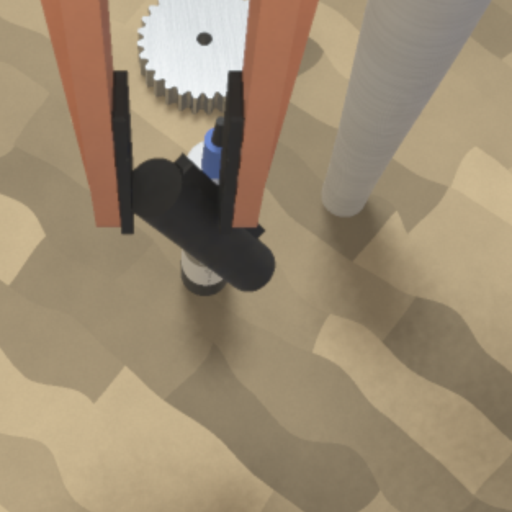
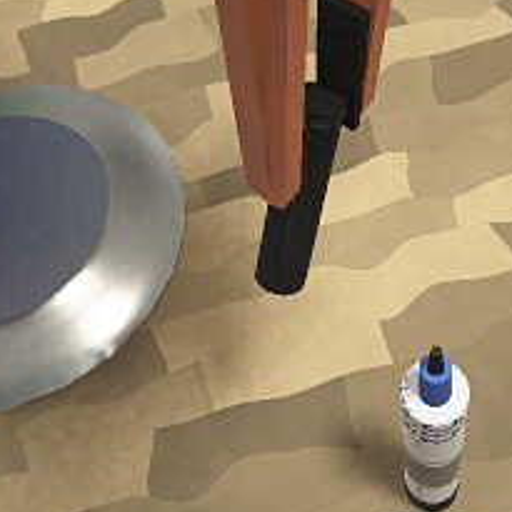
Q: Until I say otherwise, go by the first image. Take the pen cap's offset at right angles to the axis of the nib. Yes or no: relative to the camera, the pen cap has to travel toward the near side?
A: No
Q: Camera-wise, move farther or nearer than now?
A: Farther
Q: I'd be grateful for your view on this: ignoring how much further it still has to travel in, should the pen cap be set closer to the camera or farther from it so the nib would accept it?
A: farther
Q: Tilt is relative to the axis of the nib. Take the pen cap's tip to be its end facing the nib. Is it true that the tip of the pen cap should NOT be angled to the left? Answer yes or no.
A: no
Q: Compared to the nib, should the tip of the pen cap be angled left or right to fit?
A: Left.
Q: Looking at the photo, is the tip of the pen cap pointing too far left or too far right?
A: It's pointing too far right.
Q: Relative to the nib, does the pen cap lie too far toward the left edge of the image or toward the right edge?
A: It lies too far toward the right edge.
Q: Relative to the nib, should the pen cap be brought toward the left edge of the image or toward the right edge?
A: It should be brought toward the left edge.
